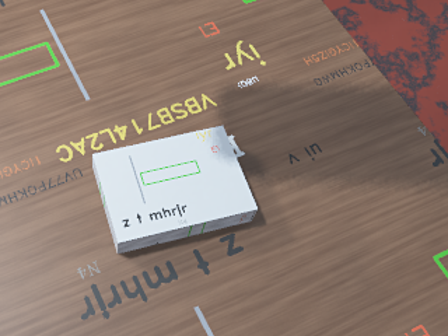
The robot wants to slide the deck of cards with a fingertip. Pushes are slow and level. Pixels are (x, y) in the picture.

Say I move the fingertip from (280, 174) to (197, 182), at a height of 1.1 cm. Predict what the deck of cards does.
It slides along with almost no turn.
